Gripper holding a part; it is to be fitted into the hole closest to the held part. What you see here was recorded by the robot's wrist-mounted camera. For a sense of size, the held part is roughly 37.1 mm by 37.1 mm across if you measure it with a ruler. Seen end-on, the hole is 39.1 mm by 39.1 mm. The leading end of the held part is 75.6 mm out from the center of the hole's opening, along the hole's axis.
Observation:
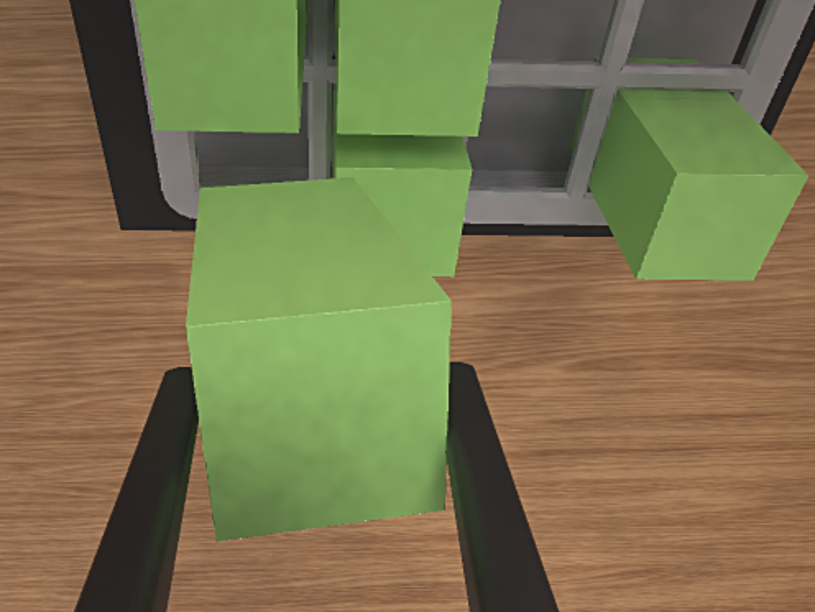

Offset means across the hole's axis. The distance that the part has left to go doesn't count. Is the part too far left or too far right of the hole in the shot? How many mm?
Right, 14 mm
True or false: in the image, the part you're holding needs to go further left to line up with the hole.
True
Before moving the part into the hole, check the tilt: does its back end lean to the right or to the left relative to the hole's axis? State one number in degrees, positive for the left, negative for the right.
-5
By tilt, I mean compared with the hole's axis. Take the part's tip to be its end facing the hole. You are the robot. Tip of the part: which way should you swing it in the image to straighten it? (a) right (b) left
a
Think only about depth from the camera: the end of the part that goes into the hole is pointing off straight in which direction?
Away from the camera
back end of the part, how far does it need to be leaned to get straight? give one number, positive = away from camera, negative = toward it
+19°
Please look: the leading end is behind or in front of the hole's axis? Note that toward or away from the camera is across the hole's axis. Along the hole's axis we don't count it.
In front
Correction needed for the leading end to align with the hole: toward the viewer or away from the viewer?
Away
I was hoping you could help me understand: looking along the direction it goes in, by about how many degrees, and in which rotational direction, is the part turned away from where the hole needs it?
2° counterclockwise
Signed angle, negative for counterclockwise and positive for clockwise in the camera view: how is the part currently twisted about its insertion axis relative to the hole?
-2°
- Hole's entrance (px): [250, 139]
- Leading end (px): [283, 255]
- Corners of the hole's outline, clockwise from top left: [185, 82], [307, 84], [308, 190], [199, 188]
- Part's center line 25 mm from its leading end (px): [292, 290]
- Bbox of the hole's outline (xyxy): [185, 82, 308, 190]
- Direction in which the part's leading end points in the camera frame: [-0.16, -0.40, 0.90]
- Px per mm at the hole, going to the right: 3.0
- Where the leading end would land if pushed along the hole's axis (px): [294, 118]
